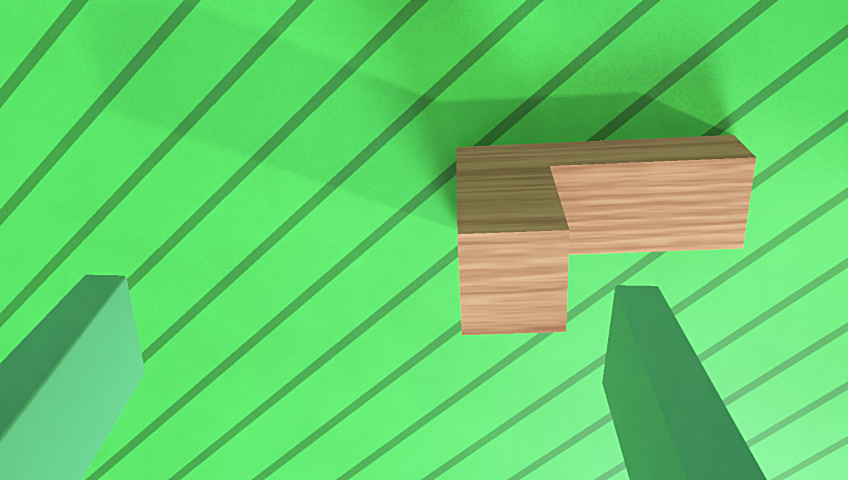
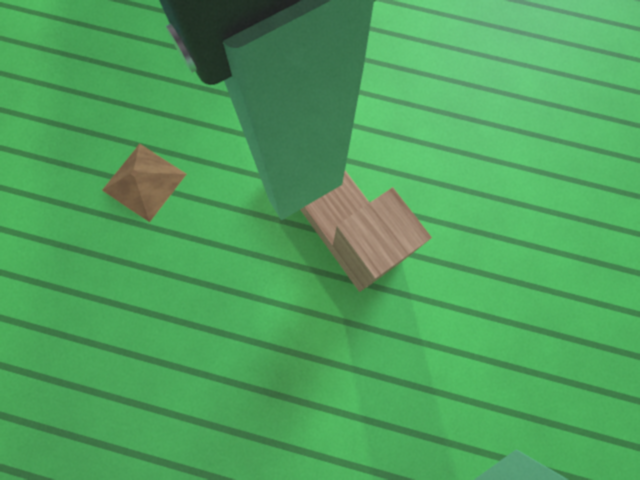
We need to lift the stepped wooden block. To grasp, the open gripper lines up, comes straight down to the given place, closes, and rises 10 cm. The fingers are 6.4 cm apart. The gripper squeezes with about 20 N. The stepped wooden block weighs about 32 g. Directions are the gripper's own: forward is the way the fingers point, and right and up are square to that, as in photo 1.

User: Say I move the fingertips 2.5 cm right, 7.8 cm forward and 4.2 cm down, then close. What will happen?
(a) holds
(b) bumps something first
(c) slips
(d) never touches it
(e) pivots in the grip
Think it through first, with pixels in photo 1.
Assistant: Open fingertips: (376, 296) and (632, 301)
Their height above the table: 3.2 cm
Way in: clear.
The fingers overlap it by 2.1 cm from their tips.
Width at the pads: 2.2 cm
Once gripped, the pads press on it head-on.
Weight: about 32 g
Center of mass: (563, 215), 2.0 cm horizontally from the middle of where it's gripped
The pads can hold that.
Answer: a
